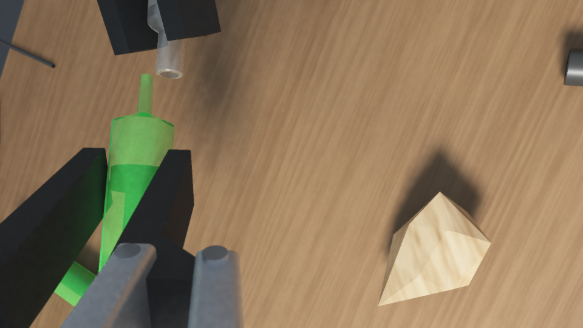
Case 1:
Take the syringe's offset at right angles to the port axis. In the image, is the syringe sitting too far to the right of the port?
No
